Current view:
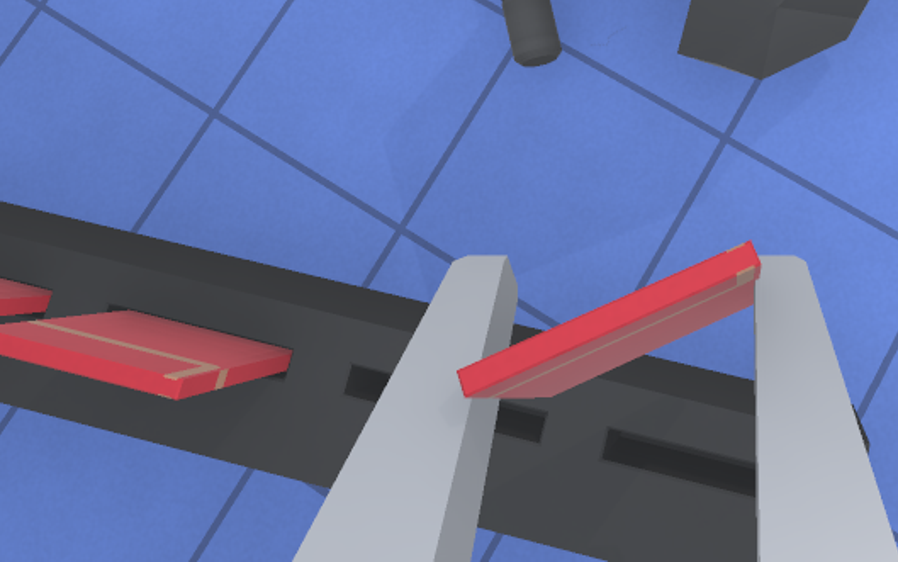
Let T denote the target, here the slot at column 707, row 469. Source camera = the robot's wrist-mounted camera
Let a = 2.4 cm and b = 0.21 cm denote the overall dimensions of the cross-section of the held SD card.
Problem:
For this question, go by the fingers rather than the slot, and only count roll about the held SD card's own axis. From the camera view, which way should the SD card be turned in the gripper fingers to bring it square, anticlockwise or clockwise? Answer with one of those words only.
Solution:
clockwise
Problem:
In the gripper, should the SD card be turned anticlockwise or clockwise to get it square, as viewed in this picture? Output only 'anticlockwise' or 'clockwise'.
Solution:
clockwise
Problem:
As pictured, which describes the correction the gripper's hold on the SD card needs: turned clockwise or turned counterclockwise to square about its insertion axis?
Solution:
It needs to be turned clockwise.
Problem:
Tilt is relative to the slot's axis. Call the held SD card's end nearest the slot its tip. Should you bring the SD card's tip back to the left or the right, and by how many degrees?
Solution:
The right, 3°
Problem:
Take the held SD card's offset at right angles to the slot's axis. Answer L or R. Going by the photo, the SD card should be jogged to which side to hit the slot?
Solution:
R
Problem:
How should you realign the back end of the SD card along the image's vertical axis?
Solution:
Tilt it down
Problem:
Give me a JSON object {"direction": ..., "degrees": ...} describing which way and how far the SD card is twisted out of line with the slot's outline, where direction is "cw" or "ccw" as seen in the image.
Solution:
{"direction": "ccw", "degrees": 36}
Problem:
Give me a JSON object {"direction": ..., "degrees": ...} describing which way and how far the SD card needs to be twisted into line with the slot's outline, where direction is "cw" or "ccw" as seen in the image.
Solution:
{"direction": "cw", "degrees": 36}
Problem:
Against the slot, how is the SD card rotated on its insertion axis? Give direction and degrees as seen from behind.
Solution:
Anticlockwise 36°
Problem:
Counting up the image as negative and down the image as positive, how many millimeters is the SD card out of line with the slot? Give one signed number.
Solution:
-16.1 mm
